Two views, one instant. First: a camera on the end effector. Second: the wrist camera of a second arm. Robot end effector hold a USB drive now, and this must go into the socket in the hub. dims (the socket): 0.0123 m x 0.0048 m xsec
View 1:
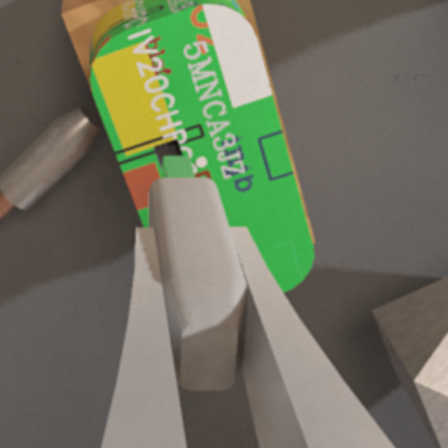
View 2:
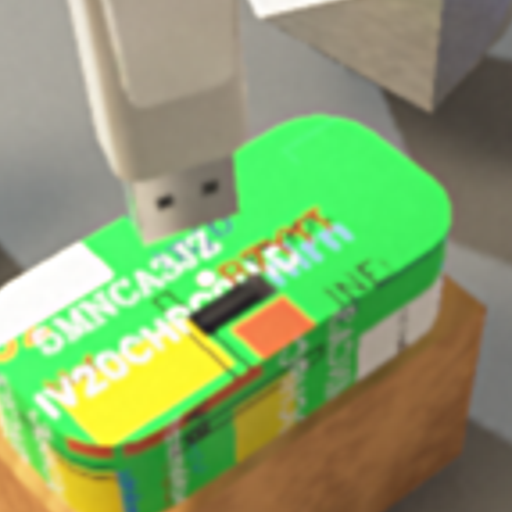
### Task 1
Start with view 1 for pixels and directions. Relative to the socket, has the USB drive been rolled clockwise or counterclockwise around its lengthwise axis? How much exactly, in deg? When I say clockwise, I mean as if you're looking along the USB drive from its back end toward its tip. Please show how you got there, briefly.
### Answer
Across its tip, its midline runs from (161,189) to (188,188)
Matched to the socket, that would run from (162,193) to (188,184)
So it's rolled about 19° clockwise
=> Clockwise, 19°

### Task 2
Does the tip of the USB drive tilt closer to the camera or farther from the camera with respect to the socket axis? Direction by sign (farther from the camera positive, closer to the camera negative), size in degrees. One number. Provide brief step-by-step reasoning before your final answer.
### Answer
If it were straight, the USB drive would be seen about 28° from end-on
It's seen about 25° from end-on
Its back end leans 28 - 25 = 3° closer to the camera, so its tip points farther from the camera
=> 3

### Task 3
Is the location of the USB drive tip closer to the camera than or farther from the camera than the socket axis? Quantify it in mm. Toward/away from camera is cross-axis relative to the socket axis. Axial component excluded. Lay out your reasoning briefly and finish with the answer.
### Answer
View 1: tip at (175,188), socket at (174,170)
View 2: tip at (186,217), socket at (232,303)
Let g be the gap along the axis, d the offset away from view 1's camera, and s the offset to the right in view 1
s ≈ -0.6 mm
In view 1 it looks 3.1 mm out along the axis: 0.45 g + 0.89 d = 3.1
In view 2 it looks 9.9 mm out along the axis: 0.67 g + 0.38 d + 0.63 s = 9.9
Solving: g = 18.7 mm, d = -6.0 mm
=> Closer, 6.0 mm
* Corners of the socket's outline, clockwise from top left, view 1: (152,146), (177,138), (196,193), (172,200)
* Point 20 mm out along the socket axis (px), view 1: (186,222)
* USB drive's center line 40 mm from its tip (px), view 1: (201,322)
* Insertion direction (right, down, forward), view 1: [0.00, -0.49, 0.87]
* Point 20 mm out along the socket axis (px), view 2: (226,184)
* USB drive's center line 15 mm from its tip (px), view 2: (171,116)
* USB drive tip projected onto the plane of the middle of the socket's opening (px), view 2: (195,327)
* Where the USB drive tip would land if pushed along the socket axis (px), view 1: (165,143)
